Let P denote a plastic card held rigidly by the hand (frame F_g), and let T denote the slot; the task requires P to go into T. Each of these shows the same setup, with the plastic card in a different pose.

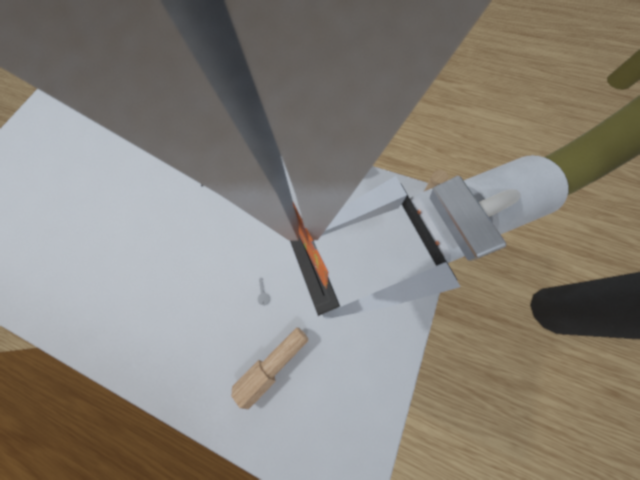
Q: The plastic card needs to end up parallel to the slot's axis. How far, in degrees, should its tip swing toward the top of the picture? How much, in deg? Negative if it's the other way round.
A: -3
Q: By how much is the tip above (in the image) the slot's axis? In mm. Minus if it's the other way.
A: 2.3
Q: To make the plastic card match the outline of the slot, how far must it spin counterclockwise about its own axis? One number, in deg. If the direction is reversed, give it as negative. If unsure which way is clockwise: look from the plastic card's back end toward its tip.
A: -4
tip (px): (310, 256)
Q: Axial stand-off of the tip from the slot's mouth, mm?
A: Unclear from nearly end-on: roughly 8 to 30 mm. A side view would help.

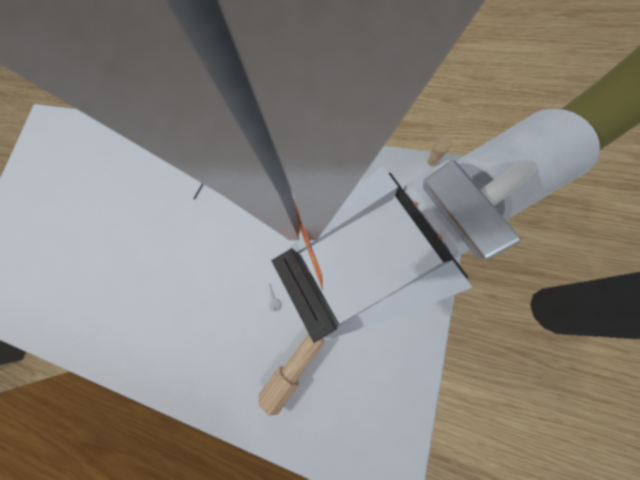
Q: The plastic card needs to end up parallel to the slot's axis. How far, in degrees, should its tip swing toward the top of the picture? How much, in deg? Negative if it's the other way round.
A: 3
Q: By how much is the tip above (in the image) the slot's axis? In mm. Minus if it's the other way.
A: 24.1
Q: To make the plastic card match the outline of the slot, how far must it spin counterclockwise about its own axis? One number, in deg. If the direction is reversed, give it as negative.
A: 9
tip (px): (310, 256)
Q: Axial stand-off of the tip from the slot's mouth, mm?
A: Unclear from nearly end-on: roughly 0 to 13 mm. A side view would help.

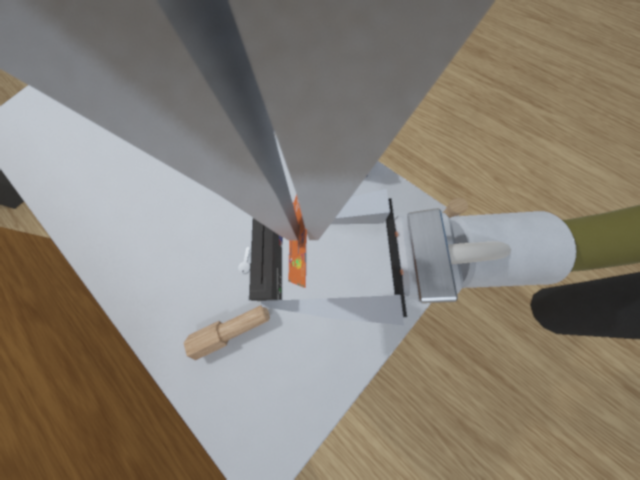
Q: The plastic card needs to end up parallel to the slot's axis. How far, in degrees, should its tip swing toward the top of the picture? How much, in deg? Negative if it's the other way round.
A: -7
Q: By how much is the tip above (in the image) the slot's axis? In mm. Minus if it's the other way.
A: 0.3
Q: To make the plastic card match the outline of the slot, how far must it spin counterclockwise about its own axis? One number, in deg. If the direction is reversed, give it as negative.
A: 2
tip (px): (289, 246)
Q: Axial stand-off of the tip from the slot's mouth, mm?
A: Unclear at this size: roughly 2 to 24 mm. A closer look would help.

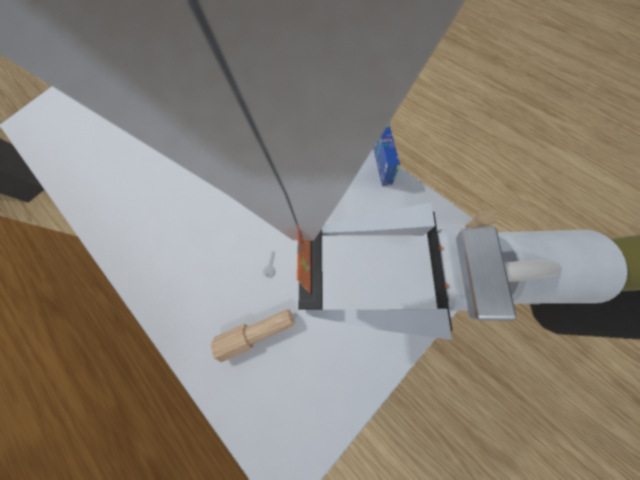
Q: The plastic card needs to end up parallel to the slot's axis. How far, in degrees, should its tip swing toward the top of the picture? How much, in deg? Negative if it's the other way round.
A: 0
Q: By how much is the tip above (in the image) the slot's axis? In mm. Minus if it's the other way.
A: 0.0
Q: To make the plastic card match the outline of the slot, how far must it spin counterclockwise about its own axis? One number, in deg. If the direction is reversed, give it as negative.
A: 0
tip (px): (310, 256)
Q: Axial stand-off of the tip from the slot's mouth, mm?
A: Unclear from nearly end-on: roughly 7 to 28 mm. A side view would help.

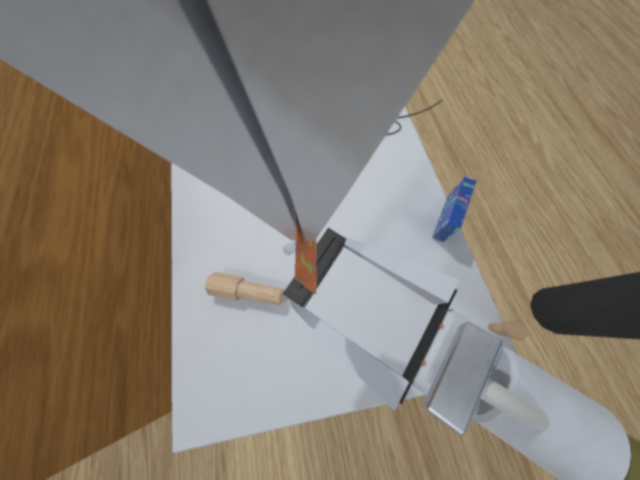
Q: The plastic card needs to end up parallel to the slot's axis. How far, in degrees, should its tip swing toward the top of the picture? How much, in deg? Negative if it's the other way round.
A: 1
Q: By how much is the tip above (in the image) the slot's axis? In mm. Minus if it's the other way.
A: -2.6
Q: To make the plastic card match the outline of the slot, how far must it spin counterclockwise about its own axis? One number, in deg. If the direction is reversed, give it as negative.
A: -34
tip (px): (315, 258)
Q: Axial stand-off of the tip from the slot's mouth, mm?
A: Unclear from nearly end-on: roughly 13 to 35 mm. A side view would help.

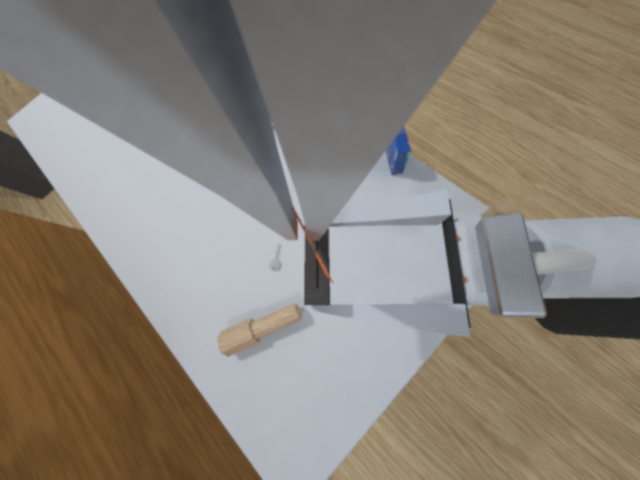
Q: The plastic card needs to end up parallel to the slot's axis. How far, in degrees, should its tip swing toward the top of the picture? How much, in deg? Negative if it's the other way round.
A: -2
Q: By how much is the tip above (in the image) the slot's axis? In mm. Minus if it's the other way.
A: -0.1
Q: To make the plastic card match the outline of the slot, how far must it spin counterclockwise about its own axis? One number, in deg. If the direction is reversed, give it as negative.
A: -27
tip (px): (317, 252)
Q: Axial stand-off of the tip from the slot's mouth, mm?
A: Unclear from nearly end-on: roughly 0 to 13 mm. A side view would help.

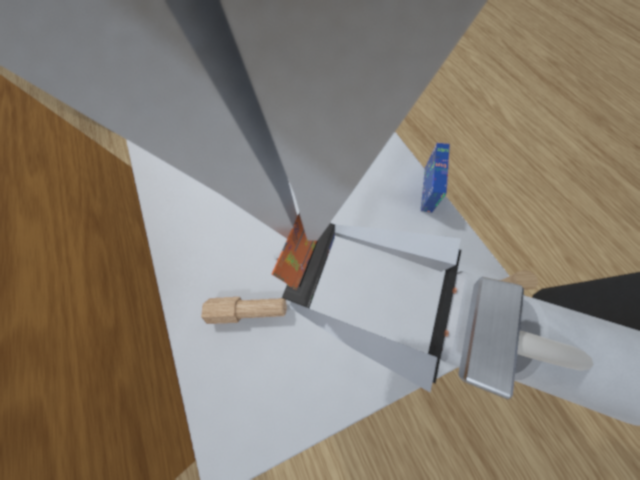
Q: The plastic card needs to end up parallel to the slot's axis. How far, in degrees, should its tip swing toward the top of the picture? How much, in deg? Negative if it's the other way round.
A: -2
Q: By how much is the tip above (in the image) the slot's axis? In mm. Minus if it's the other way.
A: -3.2
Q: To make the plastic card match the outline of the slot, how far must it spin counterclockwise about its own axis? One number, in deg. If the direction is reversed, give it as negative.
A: 2
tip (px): (309, 256)
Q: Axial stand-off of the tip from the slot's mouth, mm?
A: Unclear from nearly end-on: roughly 0 to 17 mm. A side view would help.
